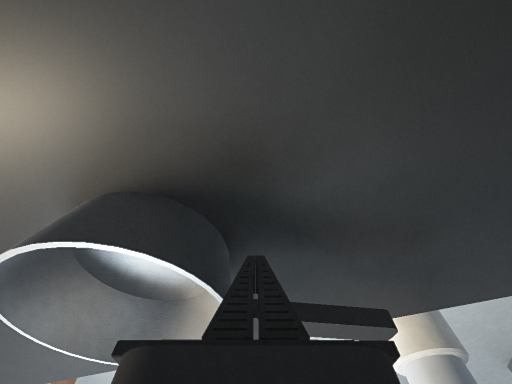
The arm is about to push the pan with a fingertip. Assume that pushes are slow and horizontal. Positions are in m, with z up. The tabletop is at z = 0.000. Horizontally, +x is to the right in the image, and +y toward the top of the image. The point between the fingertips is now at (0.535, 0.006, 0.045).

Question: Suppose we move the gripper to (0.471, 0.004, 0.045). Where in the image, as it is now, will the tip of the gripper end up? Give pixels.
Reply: (150, 259)

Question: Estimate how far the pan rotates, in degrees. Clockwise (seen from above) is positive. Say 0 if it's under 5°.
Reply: -20

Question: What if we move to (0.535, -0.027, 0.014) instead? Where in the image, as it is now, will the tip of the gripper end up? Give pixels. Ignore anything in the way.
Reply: (255, 253)

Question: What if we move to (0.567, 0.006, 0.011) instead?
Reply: (300, 220)

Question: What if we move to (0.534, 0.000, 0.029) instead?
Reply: (253, 244)

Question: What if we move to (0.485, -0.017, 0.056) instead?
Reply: (174, 296)

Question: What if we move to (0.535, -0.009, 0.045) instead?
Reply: (255, 273)
